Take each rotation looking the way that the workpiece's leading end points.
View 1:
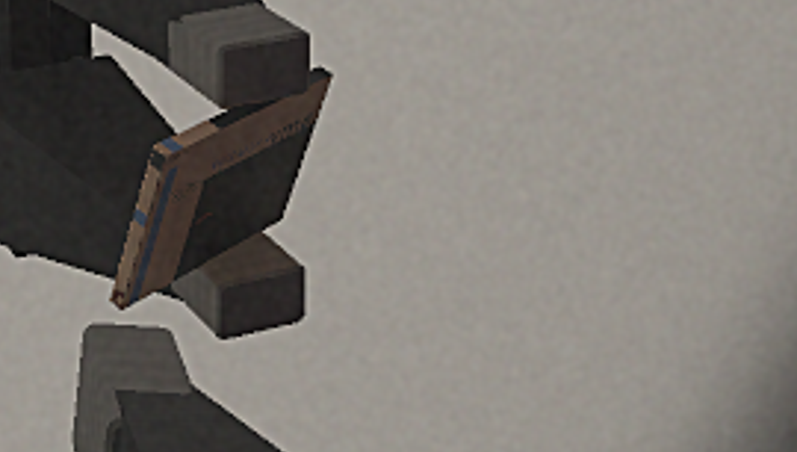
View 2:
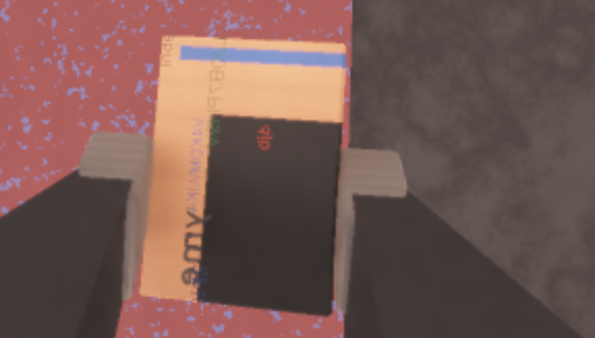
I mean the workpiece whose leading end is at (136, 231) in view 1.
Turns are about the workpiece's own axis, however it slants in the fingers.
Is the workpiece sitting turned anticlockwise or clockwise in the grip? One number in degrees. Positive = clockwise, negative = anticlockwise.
-18
